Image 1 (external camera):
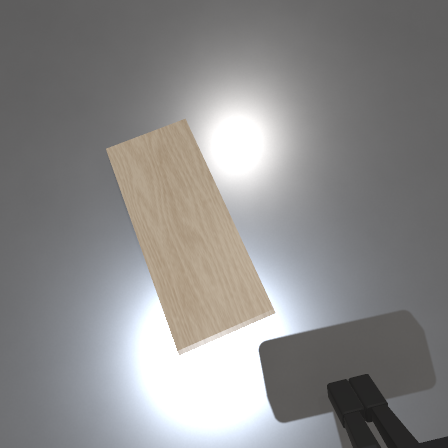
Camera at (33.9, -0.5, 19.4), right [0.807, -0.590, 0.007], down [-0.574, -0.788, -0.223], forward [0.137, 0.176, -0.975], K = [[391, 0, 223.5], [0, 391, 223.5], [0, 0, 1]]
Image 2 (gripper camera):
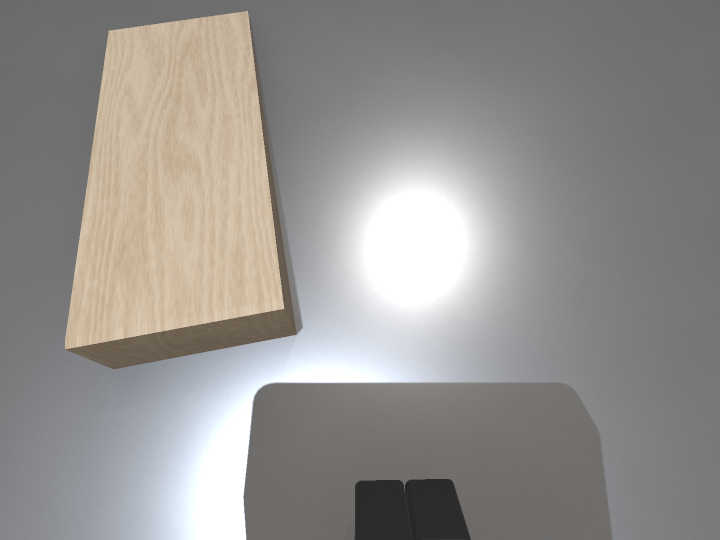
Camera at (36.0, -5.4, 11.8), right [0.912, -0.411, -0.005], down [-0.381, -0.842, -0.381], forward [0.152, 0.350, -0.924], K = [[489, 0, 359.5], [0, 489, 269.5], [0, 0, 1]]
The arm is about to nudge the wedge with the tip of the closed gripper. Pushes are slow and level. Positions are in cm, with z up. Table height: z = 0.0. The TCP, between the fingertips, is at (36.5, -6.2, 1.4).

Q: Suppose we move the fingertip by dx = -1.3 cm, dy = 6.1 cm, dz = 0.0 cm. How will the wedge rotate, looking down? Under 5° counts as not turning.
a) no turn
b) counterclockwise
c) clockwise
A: a

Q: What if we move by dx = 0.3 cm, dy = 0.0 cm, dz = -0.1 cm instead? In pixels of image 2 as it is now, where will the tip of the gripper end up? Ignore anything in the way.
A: (418, 491)
